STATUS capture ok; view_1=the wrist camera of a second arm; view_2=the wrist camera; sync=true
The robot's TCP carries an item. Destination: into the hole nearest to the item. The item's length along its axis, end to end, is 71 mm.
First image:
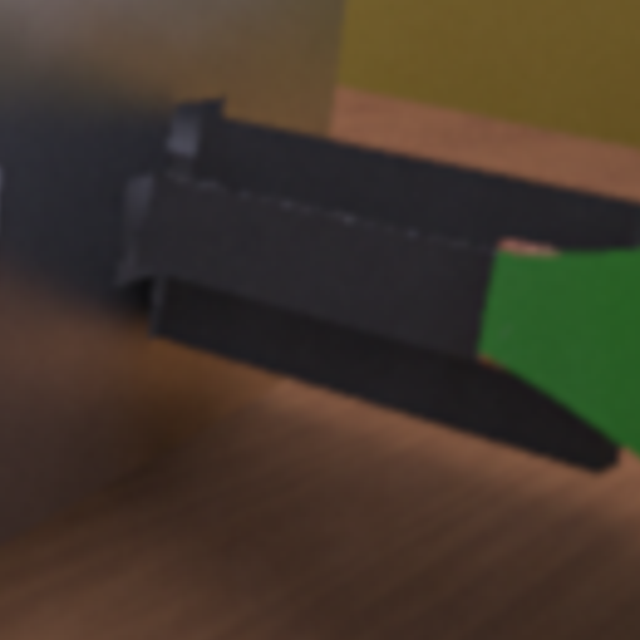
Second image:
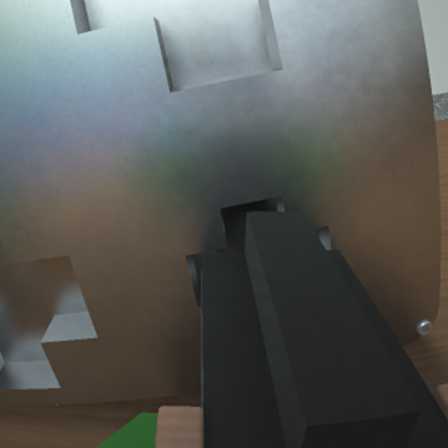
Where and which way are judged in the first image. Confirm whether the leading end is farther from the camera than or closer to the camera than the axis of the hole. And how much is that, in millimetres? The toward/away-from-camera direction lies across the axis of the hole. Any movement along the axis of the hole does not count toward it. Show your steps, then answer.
The first image: leading end at [200, 226], hole at [188, 214]
The second image: leading end at [269, 275], hole at [262, 268]
Let g be the gap along the axis, d the offset away from the first image's camera, and s the offset downward in the first image
s ≈ 1.3 mm
In the first image it looks 2.5 mm out along the axis: 0.87 g + 0.49 d = 2.5
In the second image it looks 1.4 mm across the axis (right is positive): 0.93 d - 0.36 s = 1.4
Solving: g = 1.7 mm, d = 2.0 mm
So: farther, 2.0 mm
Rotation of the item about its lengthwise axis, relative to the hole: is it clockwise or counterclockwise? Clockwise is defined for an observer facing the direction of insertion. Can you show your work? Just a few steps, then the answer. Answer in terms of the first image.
Across its leading end, its midline runs from [175, 337] to [224, 118]
Matched to the hole, that would run from [188, 334] to [213, 117]
So it's rolled about 12° clockwise
So: clockwise
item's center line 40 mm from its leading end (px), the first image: [424, 283]
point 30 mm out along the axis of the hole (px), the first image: [351, 255]
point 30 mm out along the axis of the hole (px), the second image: [280, 332]
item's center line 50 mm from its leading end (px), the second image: [308, 407]
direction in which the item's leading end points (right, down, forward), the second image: [0.03, -0.20, 0.98]
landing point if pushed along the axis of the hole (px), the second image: [269, 272]
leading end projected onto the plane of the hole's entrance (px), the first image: [191, 223]
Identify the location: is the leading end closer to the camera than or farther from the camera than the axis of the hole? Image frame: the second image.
farther
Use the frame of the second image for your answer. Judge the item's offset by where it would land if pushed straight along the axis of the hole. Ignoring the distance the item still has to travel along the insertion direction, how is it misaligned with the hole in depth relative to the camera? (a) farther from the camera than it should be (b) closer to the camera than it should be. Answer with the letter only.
a
